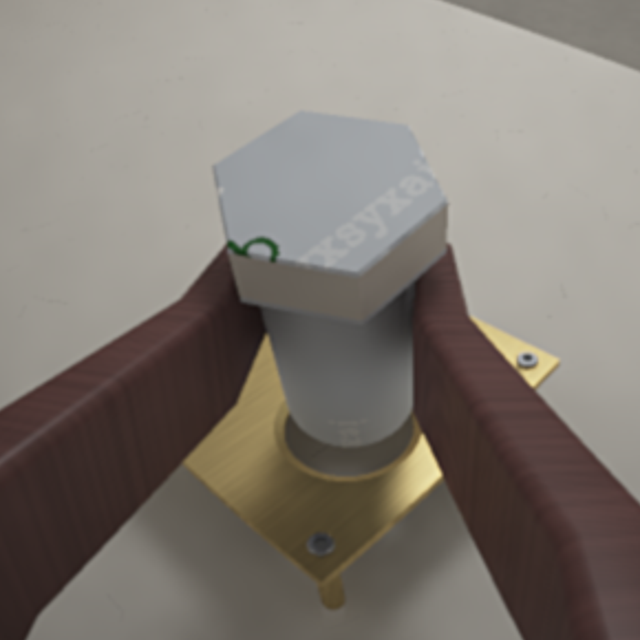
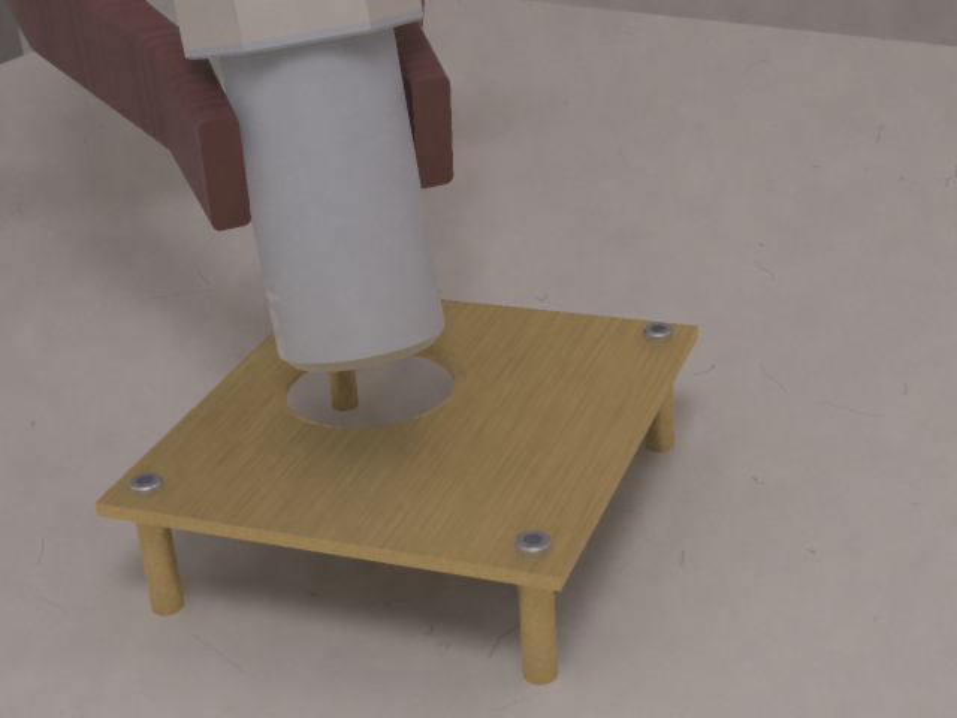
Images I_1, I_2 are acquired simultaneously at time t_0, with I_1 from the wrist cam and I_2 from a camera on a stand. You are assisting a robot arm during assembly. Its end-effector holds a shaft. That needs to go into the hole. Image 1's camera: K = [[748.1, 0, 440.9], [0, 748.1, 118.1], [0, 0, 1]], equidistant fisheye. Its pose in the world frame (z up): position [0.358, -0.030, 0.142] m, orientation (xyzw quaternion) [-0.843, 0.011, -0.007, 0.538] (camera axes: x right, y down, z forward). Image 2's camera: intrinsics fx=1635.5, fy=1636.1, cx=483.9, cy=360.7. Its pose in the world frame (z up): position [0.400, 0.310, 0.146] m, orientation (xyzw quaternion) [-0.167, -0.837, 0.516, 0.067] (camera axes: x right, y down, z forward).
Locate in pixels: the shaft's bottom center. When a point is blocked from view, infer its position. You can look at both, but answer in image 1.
(351, 393)
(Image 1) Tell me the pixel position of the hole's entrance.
(348, 422)
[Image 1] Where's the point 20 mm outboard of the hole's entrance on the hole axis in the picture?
(340, 355)
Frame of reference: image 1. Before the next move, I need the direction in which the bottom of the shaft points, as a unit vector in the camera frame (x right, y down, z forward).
[-0.03, 0.78, 0.63]
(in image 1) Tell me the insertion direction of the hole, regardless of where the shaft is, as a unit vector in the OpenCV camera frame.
[0.00, 0.91, 0.42]
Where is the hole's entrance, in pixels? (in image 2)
(369, 379)
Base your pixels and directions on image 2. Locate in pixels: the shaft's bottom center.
(364, 350)
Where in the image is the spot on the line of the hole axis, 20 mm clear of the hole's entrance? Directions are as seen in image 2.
(357, 268)
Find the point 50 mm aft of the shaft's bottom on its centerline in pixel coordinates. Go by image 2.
(305, 38)
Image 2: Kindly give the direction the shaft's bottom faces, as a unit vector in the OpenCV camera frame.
[0.16, 0.96, 0.24]
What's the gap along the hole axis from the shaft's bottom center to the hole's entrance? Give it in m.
0.0067 m
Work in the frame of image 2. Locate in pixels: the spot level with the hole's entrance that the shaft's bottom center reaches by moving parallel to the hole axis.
(368, 387)
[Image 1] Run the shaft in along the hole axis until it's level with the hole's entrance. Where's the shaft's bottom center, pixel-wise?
(353, 414)
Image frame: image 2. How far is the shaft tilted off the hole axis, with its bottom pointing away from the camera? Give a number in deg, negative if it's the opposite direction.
-13.5
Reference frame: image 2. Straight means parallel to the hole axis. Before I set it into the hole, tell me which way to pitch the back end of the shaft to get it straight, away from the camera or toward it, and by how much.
Toward the camera by 13.5°
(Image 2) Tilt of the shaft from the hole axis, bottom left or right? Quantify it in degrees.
Right, 4.5 deg
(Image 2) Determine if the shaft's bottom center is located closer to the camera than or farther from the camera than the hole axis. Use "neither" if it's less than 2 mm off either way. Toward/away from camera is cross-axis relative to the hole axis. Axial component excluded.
Closer
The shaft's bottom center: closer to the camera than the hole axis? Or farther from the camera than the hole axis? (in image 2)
Closer
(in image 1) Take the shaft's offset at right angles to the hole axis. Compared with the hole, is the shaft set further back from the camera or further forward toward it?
Further back
